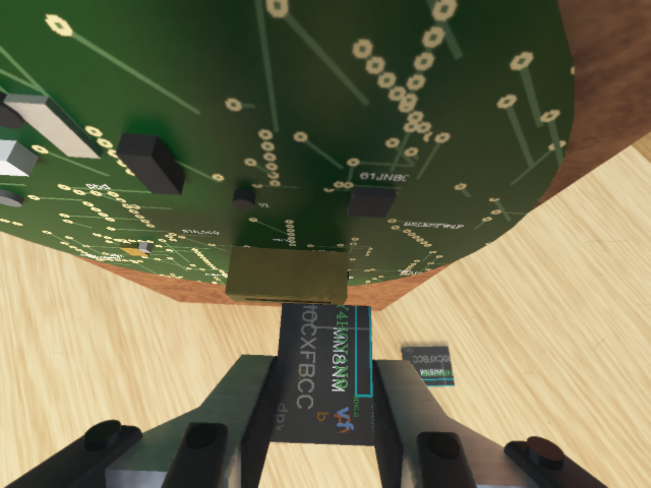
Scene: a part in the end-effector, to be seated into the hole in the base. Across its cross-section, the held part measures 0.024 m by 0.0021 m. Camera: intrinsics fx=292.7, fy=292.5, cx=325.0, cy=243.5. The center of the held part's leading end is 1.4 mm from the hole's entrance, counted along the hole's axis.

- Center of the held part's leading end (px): (326, 304)
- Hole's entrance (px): (287, 301)
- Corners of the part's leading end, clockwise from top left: (282, 302), (371, 305), (370, 307), (283, 304)
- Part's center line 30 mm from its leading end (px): (322, 433)
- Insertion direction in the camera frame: [0.03, -0.93, 0.37]
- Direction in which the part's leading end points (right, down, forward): [0.03, -0.93, 0.37]
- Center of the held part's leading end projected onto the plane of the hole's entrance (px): (326, 299)
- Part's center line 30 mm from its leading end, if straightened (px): (322, 433)
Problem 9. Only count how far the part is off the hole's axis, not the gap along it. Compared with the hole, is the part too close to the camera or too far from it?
Too close
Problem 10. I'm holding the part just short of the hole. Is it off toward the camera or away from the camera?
It's off toward the camera.
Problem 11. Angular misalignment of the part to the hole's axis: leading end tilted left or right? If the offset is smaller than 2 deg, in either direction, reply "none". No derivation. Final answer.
none
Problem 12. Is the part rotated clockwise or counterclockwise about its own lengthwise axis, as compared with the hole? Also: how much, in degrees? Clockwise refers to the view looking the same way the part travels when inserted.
Counterclockwise, 3 deg
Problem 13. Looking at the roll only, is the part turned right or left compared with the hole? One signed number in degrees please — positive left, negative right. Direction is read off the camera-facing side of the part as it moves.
3
